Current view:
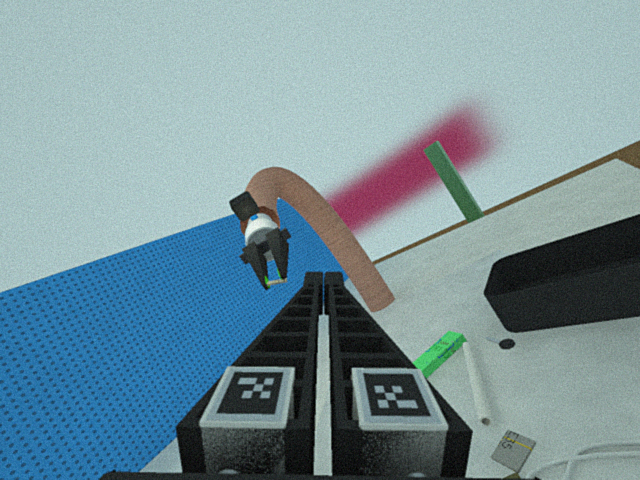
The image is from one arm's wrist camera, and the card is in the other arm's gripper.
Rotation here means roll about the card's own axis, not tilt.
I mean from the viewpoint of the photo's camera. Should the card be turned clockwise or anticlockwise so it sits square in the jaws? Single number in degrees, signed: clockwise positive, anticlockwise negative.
-22
